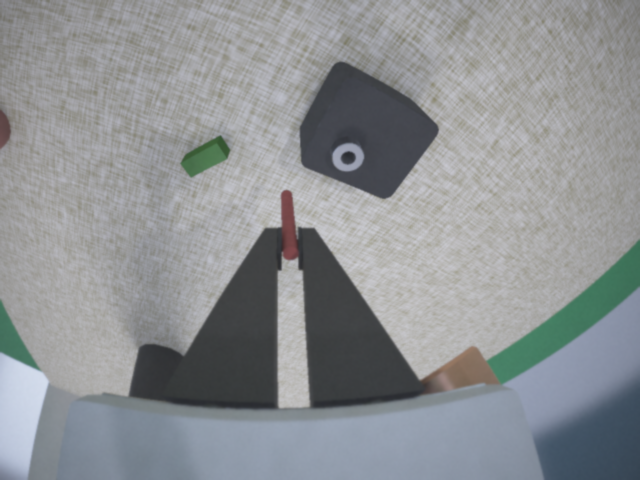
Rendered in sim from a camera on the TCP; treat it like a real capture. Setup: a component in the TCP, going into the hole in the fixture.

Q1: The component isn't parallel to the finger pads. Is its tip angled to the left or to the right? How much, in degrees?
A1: 2 deg left
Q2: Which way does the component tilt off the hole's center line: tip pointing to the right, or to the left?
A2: Left
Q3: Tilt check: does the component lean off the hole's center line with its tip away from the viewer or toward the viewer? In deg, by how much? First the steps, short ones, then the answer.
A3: If it were straight, the component would be seen about 35° from end-on
It's seen about 24° from end-on
Its back end leans 35 - 24 = 11° toward the viewer, so its tip points away from the viewer
=> 11 deg away
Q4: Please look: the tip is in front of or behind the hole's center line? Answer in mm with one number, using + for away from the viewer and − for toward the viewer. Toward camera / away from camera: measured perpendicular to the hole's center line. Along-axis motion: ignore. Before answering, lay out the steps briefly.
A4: Tip at (286, 195), hole at (348, 158)
Gap along the axis ≈ 6.6 mm
Pushed straight in, it lands at (286, 188)
Its miss has a component of 22.1 px away from the viewer
Scale that way ≈ 1.6 px/mm
Offset = 22.1 / 1.6 = 13.8 mm
=> 13.8
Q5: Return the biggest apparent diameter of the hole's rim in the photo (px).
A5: 16
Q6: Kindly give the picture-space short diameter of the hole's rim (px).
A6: 13
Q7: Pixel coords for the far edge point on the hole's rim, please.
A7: (348, 164)
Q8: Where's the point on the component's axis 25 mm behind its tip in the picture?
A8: (288, 217)
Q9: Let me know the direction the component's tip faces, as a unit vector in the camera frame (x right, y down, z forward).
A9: [-0.12, -0.53, 0.84]
